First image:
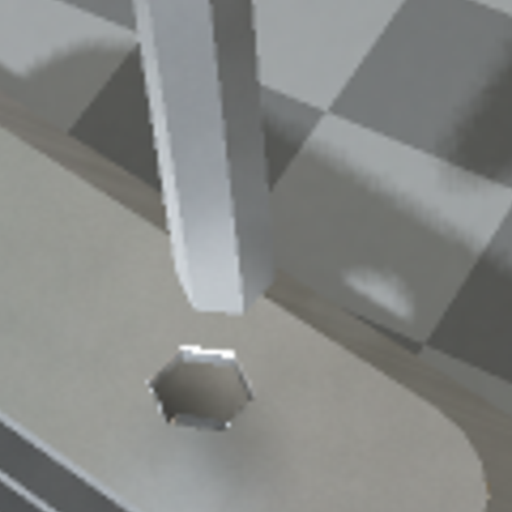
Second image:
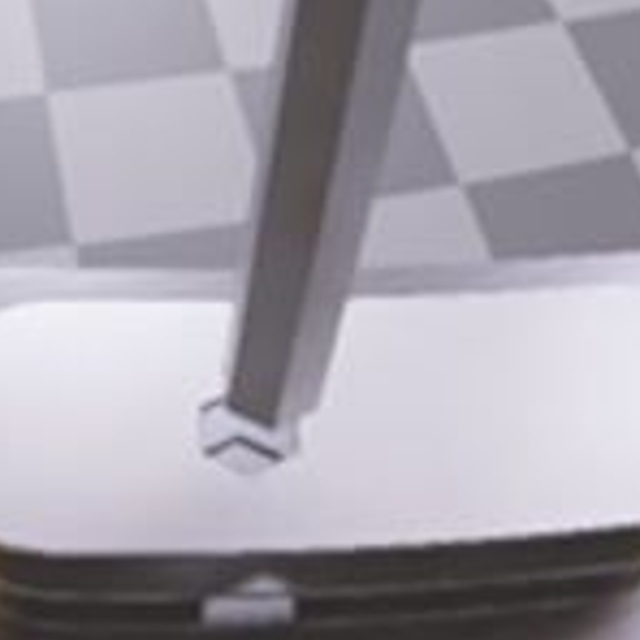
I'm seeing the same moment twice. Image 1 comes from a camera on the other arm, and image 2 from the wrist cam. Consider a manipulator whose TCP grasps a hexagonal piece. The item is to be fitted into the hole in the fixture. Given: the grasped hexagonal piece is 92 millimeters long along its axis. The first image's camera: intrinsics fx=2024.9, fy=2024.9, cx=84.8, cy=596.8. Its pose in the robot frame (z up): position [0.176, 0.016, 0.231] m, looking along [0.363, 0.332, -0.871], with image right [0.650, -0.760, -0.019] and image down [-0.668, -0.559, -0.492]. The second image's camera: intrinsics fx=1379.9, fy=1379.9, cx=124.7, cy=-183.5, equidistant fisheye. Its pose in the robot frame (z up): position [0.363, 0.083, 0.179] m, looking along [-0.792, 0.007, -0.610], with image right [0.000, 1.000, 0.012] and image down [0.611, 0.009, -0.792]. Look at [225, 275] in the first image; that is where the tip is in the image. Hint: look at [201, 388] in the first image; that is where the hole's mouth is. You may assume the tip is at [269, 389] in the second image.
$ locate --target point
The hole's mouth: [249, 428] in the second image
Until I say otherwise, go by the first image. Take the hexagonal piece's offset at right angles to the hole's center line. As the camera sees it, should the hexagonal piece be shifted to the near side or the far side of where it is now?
the near side
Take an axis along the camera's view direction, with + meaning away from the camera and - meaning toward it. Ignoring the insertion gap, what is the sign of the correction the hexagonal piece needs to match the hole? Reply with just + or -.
-
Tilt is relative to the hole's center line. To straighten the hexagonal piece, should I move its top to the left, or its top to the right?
Top to the right
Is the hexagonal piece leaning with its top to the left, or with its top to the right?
Top to the left
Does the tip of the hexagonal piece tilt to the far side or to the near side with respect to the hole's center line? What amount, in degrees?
4° to the far side
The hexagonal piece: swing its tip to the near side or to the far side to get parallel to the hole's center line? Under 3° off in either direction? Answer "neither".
near side
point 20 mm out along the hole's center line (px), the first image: [207, 282]
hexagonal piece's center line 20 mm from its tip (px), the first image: [212, 164]
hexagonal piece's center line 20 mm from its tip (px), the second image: [296, 265]
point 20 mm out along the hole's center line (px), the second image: [265, 342]
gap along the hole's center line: 17 mm
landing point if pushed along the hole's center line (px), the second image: [255, 458]
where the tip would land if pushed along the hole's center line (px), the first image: [219, 365]
